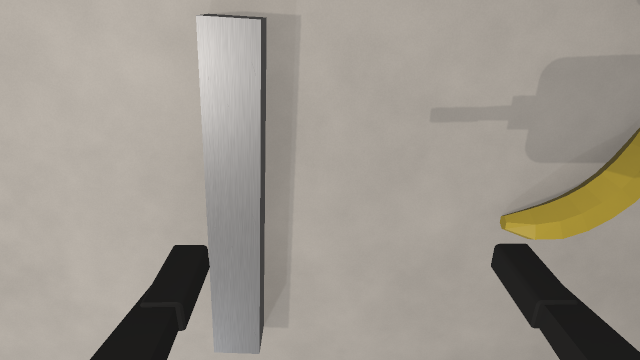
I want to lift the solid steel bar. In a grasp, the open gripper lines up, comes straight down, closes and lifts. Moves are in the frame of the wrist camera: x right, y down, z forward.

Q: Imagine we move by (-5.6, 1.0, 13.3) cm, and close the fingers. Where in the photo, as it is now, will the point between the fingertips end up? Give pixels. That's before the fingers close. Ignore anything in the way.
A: (239, 231)

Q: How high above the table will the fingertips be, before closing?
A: 2.0 cm

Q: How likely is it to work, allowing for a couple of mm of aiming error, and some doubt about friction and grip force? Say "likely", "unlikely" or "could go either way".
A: could go either way

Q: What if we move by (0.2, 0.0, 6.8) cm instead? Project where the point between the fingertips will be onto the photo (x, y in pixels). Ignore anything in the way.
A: (344, 227)

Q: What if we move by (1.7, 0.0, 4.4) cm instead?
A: (388, 234)
